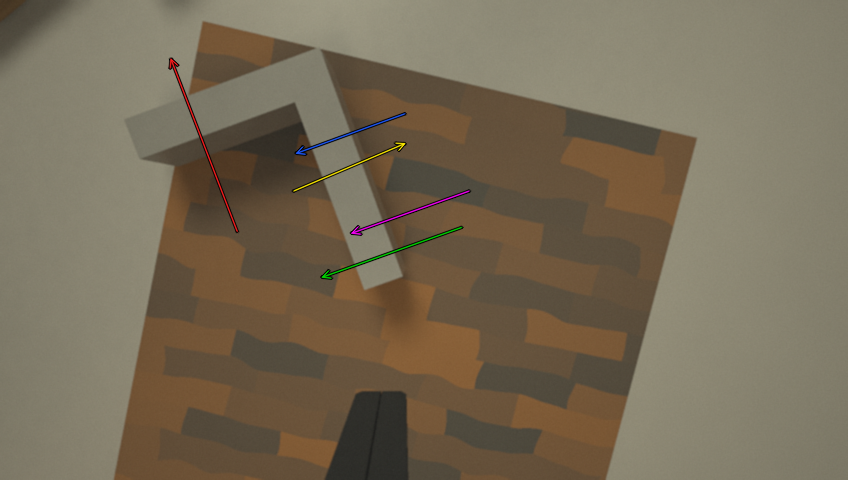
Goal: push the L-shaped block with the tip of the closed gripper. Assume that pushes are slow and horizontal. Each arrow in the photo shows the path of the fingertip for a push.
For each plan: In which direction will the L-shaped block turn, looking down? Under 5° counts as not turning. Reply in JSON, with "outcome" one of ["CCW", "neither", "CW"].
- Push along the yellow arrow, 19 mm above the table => {"outcome": "CCW"}
